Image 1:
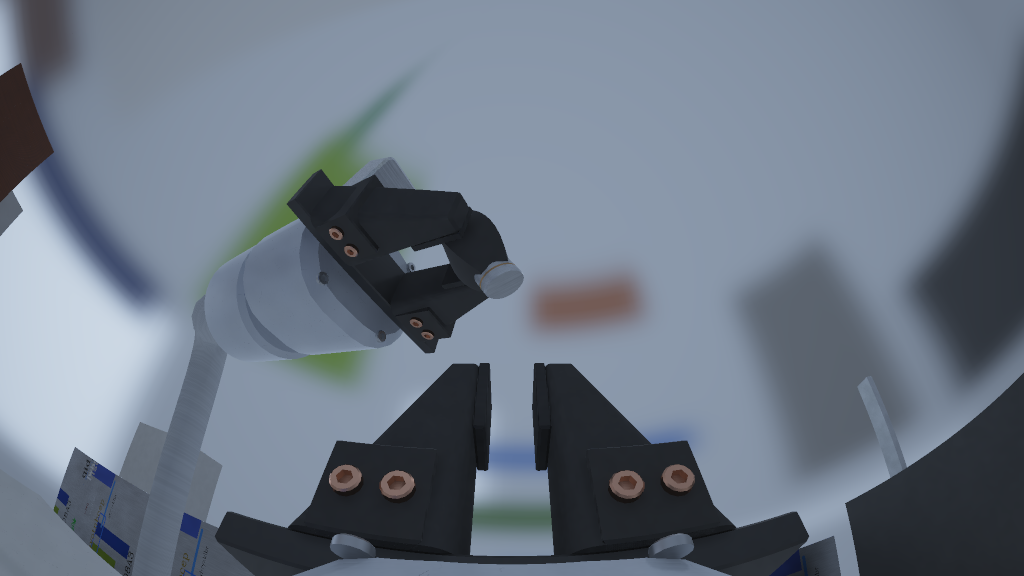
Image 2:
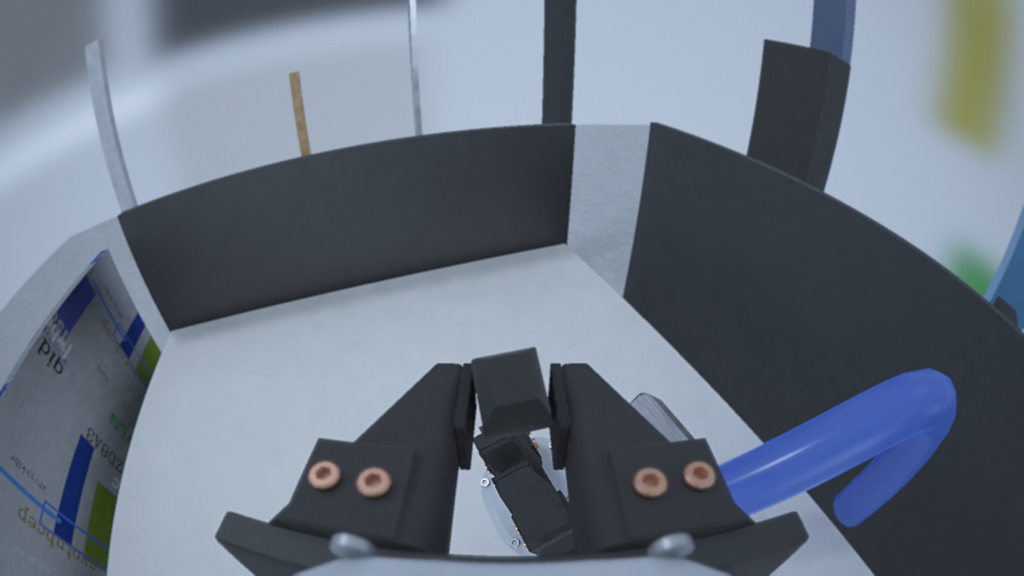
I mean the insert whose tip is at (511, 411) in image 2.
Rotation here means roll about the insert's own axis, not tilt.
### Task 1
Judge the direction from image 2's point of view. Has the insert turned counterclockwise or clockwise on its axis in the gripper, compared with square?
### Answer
Counterclockwise

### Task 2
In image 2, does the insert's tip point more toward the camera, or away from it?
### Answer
Away

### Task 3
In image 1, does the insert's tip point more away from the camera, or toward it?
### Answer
Toward
